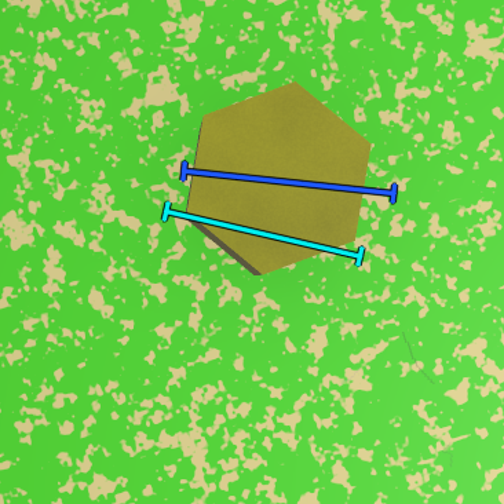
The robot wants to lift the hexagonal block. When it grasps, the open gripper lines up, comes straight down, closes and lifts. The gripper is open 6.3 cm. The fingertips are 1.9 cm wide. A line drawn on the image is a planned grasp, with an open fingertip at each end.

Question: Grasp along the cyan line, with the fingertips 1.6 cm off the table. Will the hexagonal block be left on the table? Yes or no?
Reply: No
